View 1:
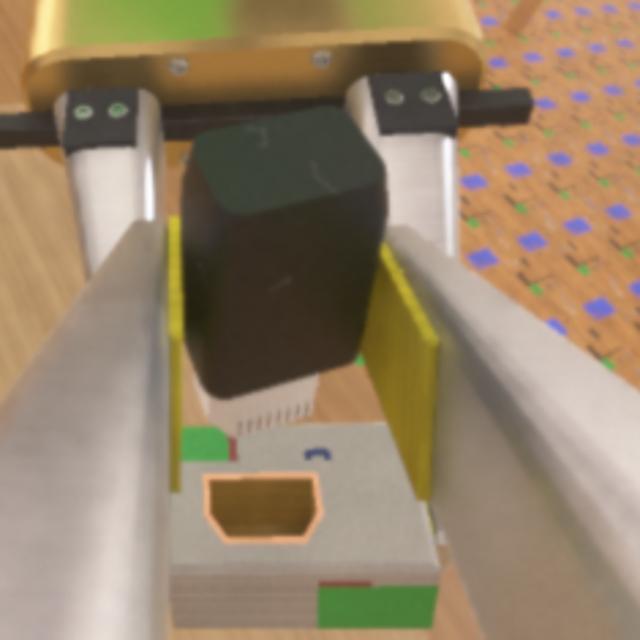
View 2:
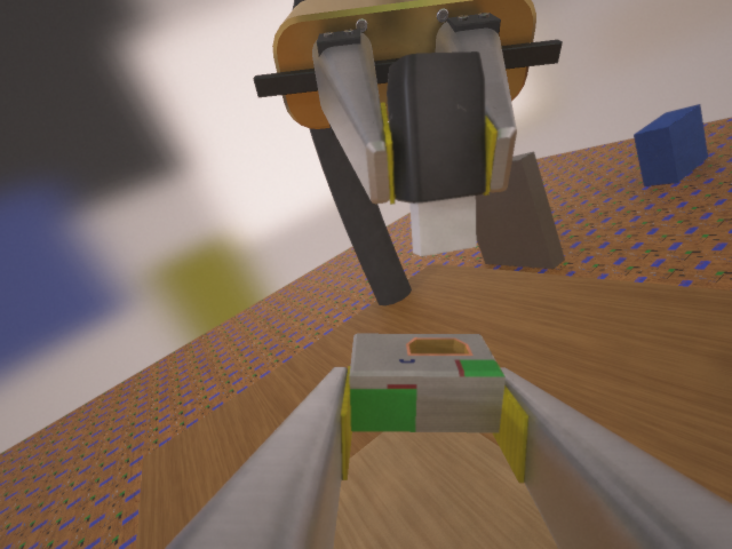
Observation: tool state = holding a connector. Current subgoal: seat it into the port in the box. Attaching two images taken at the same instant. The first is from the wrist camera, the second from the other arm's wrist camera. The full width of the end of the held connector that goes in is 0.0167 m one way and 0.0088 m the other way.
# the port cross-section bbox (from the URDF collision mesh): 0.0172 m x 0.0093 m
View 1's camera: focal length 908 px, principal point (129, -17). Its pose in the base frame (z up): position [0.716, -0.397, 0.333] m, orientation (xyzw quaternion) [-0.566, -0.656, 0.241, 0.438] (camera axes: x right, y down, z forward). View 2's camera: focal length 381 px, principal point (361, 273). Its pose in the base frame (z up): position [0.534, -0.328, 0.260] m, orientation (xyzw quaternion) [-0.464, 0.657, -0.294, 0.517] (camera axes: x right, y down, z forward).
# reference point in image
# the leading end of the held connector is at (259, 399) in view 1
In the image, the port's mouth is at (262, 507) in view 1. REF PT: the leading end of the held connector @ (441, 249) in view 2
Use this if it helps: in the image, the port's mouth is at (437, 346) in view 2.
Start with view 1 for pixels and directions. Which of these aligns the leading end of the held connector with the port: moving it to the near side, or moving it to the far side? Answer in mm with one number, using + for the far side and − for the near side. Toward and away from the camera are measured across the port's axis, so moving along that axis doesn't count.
0.7
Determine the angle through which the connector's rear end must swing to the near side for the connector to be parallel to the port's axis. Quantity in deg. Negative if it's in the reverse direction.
-1
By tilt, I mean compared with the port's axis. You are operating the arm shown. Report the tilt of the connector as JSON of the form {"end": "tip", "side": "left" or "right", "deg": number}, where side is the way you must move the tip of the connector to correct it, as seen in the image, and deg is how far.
{"end": "tip", "side": "right", "deg": 5}
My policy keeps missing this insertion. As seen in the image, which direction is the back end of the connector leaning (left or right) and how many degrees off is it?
Right, 5 degrees
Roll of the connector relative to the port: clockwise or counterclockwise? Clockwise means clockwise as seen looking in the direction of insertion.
counterclockwise
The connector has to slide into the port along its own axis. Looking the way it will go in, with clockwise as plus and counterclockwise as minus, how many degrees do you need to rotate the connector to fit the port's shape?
+19°
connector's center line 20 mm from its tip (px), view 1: (270, 311)
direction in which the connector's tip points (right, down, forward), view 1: [0.01, 0.83, 0.56]
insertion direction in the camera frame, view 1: [0.10, 0.84, 0.53]
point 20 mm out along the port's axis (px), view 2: (440, 284)
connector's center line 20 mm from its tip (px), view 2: (438, 176)
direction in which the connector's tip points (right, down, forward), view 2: [0.10, 0.96, 0.28]
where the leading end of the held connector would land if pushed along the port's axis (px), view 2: (436, 345)
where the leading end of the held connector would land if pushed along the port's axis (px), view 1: (264, 511)
